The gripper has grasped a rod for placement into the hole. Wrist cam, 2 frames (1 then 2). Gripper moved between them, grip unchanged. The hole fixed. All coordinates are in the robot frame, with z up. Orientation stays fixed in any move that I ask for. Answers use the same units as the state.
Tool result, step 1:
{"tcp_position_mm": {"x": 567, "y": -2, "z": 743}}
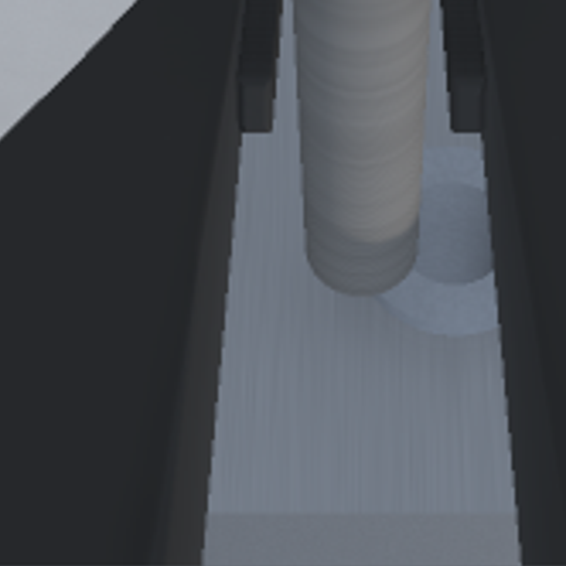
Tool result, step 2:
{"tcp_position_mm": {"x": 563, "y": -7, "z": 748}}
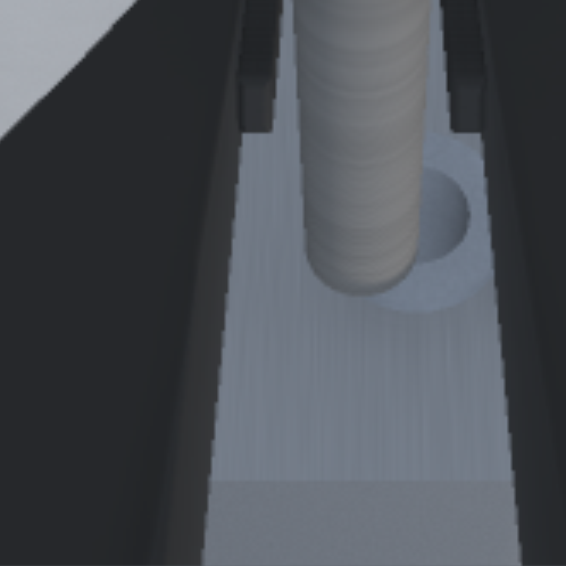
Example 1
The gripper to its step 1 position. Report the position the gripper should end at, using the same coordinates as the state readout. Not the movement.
{"x": 567, "y": -2, "z": 743}
